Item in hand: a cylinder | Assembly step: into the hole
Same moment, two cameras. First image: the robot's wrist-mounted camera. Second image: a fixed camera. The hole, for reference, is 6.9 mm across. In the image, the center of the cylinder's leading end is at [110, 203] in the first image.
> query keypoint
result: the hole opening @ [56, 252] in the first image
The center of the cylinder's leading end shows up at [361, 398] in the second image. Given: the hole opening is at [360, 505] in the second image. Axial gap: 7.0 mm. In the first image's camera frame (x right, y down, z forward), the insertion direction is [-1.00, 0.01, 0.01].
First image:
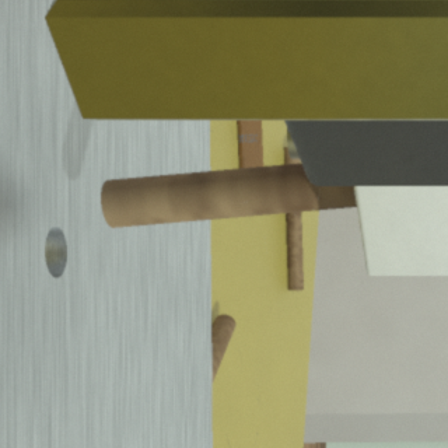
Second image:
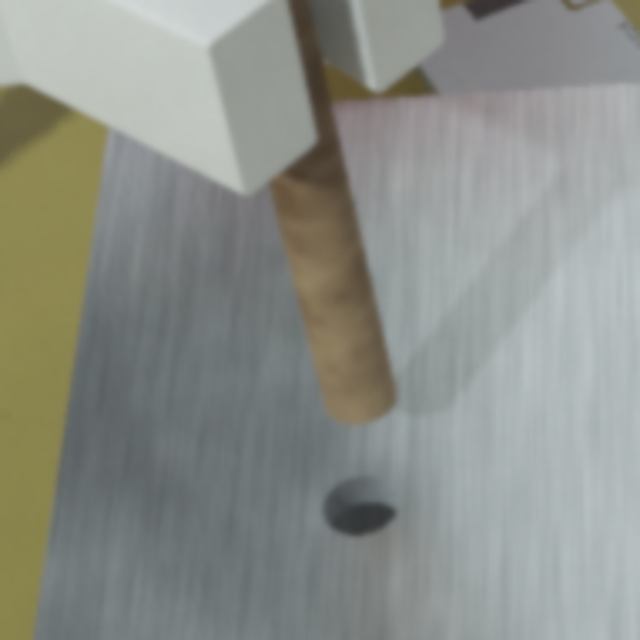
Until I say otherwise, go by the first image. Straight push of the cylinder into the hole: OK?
Not yet. Tilt the cylinder's rear end 4° toward the bottom of the picture, pivoting on its tip. Shift the cylinder 6.4 mm toward the bottom of the picture and 1.2 mm toward the viewer. Then push it straight in.
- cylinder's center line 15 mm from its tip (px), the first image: [220, 194]
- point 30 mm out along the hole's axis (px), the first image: [279, 249]
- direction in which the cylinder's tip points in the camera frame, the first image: [-1.00, 0.08, 0.03]
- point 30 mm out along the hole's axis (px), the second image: [302, 271]
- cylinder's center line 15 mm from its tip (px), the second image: [330, 272]
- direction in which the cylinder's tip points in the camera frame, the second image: [0.06, 0.67, 0.74]
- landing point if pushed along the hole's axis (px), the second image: [373, 450]
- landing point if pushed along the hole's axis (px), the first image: [58, 204]
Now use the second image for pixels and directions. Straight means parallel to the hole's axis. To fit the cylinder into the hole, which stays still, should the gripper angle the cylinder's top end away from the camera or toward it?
Angle the top end 4 degrees toward the camera.
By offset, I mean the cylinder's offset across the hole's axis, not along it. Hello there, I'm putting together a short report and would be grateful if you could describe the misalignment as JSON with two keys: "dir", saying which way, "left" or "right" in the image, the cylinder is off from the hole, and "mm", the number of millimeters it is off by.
{"dir": "right", "mm": 2.3}
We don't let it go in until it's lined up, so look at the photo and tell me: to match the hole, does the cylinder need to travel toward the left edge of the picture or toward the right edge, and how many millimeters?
Toward the left edge, 2.3 mm
